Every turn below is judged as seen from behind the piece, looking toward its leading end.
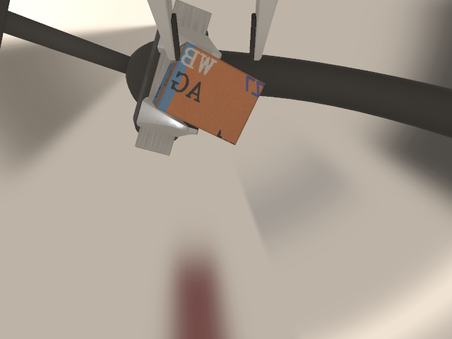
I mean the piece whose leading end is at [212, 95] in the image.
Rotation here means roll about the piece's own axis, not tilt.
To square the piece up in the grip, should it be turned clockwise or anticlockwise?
Clockwise

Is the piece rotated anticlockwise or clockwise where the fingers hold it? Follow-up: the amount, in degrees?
9° anticlockwise
